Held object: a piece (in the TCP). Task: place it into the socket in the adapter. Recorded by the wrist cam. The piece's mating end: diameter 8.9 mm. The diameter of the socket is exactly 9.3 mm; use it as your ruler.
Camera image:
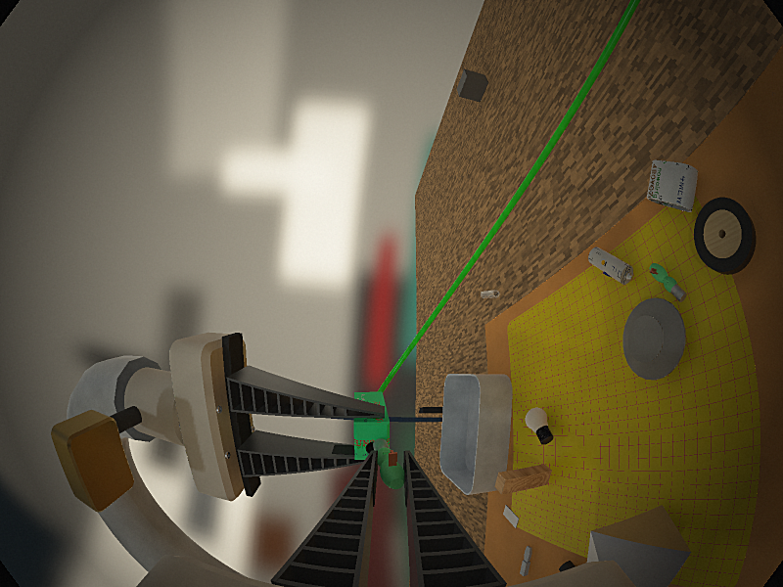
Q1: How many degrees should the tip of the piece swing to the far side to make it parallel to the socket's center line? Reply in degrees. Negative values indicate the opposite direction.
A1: 1

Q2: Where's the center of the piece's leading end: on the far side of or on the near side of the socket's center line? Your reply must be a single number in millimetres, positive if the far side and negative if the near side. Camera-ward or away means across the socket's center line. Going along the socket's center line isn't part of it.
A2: -3.0

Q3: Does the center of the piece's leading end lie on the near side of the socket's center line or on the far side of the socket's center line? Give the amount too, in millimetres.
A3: Near side, 3.0 mm

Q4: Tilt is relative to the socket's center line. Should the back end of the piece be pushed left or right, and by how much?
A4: Left, 7°

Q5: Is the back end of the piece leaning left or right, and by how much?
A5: Right, 7°
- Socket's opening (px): (373, 448)
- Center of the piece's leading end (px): (379, 444)
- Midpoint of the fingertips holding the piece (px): (390, 459)
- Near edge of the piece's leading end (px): (379, 438)
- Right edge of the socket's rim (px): (381, 447)
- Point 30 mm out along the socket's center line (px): (376, 475)
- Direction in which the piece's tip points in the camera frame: [-0.23, -0.01, 0.97]
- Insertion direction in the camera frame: [-0.11, -0.01, 0.99]
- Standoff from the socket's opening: 1.1 mm
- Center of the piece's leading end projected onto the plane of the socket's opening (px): (379, 443)
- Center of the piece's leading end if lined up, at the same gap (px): (373, 449)
